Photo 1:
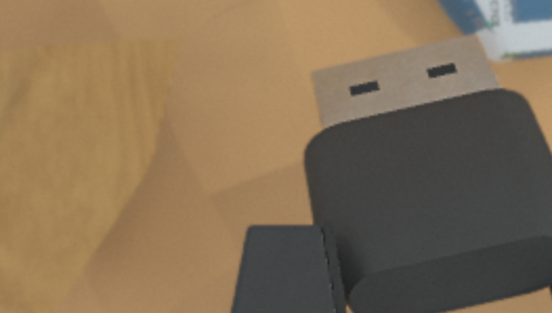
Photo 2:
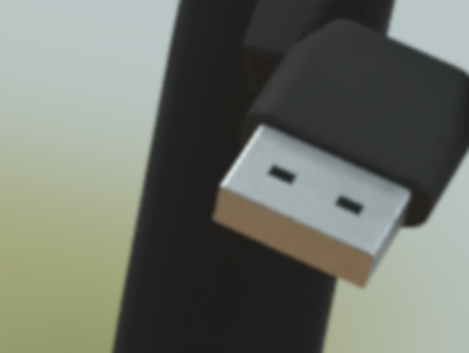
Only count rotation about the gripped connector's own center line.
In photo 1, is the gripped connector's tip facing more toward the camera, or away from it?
Away

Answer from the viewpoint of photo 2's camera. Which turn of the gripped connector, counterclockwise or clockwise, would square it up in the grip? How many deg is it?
17 deg counterclockwise
